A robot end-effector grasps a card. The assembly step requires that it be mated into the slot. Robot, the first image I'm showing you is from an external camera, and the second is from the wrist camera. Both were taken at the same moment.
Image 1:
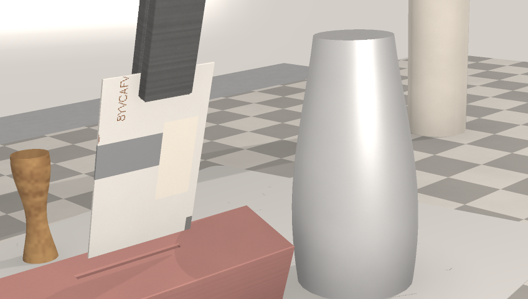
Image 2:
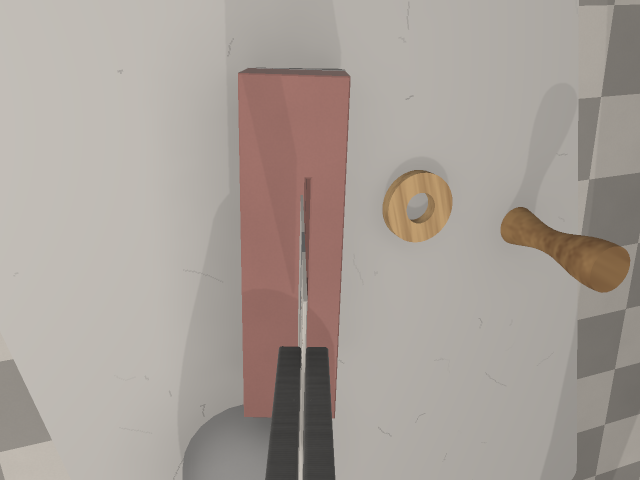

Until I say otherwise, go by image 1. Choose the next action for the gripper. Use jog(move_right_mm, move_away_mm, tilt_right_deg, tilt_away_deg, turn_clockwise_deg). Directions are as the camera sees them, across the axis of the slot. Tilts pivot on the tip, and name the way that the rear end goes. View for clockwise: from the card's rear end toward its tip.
jog(-3.7, 0.2, 1, -1, 0)
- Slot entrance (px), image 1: (130, 260)
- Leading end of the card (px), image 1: (140, 242)
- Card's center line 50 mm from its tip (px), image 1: (152, 146)
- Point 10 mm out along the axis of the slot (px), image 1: (132, 242)
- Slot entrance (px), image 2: (306, 247)
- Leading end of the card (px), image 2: (300, 264)
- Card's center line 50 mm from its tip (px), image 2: (301, 330)
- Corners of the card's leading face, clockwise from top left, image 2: (300, 198), (303, 198), (300, 325), (297, 325)
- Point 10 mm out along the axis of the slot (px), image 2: (306, 257)
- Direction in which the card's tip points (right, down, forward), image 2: [-0.04, -0.34, 0.94]
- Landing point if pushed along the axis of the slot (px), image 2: (300, 254)
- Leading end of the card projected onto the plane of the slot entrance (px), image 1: (138, 261)
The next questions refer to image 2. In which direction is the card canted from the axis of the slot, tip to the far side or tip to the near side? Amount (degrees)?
0°
